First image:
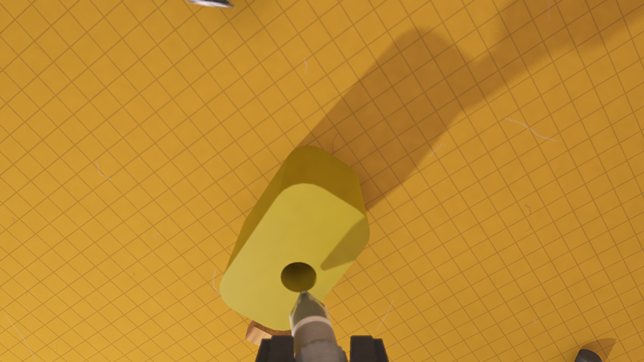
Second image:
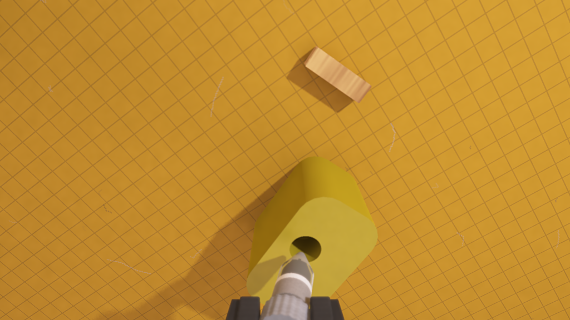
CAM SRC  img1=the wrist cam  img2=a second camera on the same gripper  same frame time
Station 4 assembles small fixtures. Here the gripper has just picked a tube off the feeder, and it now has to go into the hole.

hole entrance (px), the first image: (298, 277)
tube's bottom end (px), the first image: (304, 294)
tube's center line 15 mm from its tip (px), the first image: (310, 323)
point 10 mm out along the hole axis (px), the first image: (297, 294)
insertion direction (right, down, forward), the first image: [0.00, -0.36, 0.93]
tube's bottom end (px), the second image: (300, 255)
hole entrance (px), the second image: (305, 249)
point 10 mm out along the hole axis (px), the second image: (306, 264)
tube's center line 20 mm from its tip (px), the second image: (292, 289)
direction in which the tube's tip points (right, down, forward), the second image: [0.18, -0.35, 0.92]
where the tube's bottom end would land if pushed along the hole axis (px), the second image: (300, 245)
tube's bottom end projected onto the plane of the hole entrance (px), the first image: (304, 282)
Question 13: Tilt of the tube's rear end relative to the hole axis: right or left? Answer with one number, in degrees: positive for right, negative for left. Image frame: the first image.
10.1
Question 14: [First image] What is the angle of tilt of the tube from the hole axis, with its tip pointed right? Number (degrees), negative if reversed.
-10.1
